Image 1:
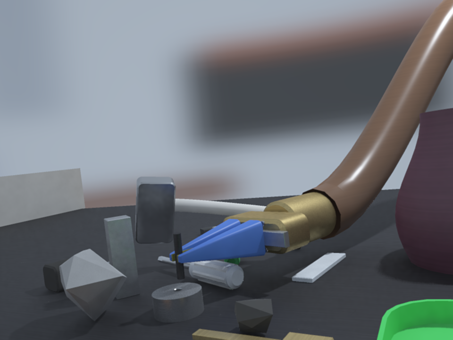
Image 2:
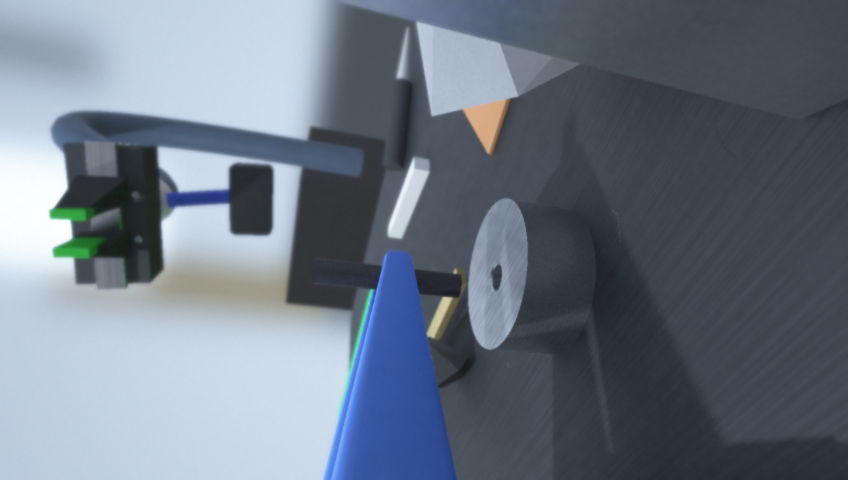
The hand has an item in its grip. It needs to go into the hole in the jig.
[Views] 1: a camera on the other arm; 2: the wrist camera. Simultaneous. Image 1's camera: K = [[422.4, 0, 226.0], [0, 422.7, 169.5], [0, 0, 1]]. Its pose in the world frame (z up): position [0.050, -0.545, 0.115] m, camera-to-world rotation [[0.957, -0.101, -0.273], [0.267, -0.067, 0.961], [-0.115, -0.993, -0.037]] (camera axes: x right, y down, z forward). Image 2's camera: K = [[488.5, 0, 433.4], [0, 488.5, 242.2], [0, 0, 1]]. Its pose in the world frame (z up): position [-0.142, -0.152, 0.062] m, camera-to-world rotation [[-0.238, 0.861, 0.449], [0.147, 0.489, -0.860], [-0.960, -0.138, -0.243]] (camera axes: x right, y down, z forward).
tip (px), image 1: (181, 278)
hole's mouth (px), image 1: (177, 289)
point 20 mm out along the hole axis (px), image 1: (174, 264)
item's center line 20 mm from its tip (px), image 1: (178, 252)
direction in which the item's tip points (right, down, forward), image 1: [0.08, 0.99, 0.11]
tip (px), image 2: (458, 286)
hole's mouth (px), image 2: (495, 277)
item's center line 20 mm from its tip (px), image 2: (377, 277)
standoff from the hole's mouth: 8.8 mm
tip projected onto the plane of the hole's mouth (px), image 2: (492, 290)
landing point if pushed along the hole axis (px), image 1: (182, 289)
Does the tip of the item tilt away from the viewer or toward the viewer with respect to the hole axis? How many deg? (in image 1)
5 deg away
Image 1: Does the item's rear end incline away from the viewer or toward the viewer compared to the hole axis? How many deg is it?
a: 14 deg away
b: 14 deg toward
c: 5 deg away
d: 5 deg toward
d
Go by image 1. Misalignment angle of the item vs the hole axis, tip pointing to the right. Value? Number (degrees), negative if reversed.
-2
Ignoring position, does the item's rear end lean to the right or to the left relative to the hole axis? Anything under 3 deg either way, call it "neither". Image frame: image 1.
neither
